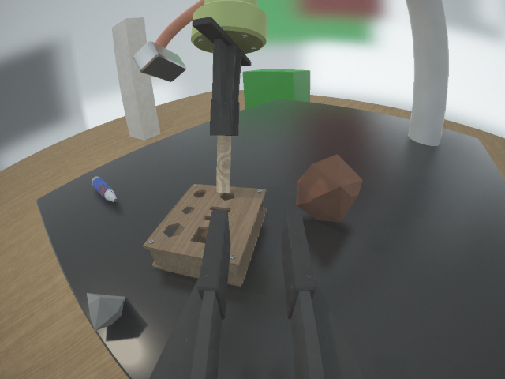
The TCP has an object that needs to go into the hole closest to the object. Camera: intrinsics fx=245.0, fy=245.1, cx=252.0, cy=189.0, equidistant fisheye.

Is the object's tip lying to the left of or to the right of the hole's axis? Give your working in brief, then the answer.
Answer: Bottom at [223, 191], hole at [227, 196]
Gap along the axis ≈ 2.2 mm
Pushed straight in, it lands at [224, 193]
Its miss has a component of 3.2 px to the left
Scale that way ≈ 1.03 px/mm
Offset = 3.2 / 1.03 = 3.1 mm
So: Left
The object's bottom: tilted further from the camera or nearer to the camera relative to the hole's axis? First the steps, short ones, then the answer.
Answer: If it were straight, the object would be seen about 59° from end-on
It's seen about 77° from end-on
Its back end leans 77 - 59 = 18° further from the camera, so its bottom points nearer to the camera
So: Nearer
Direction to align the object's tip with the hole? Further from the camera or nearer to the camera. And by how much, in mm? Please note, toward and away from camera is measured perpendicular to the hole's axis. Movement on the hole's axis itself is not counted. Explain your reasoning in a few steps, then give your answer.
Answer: Bottom at [223, 191], hole at [227, 196]
Gap along the axis ≈ 2.2 mm
Pushed straight in, it lands at [224, 193]
Its miss has a component of 2.8 px further from the camera
Scale that way ≈ 0.54 px/mm
Offset = 2.8 / 0.54 = 5.2 mm
So: 5.2 mm nearer
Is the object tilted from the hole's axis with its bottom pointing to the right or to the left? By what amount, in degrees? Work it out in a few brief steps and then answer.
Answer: Bottom at [223, 191]
50 mm back along its center line: [224, 140]
If it were straight, that would be at [217, 143]
The difference has a component of 7.5 px to the right
At about 1.1 px/mm, that's 7.5 / 1.1 = 6.8 mm
Its back end leans asin(6.8 / 50) = 8° that way, so its bottom points to the left
So: 8° left
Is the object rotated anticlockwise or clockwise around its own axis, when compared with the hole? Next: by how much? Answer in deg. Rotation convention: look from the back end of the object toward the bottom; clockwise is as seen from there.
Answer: Can't tell exactly from this view: probably between 16° clockwise and 16° anticlockwise. I'd look again from closer, or from another side.
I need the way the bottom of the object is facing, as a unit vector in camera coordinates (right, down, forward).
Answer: [-0.03, 0.98, 0.22]
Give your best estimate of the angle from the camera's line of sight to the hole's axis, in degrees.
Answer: 58
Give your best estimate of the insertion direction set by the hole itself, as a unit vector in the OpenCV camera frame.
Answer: [0.06, 0.86, 0.51]
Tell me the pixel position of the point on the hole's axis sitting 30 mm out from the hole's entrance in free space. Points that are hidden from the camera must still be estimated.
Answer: [224, 167]
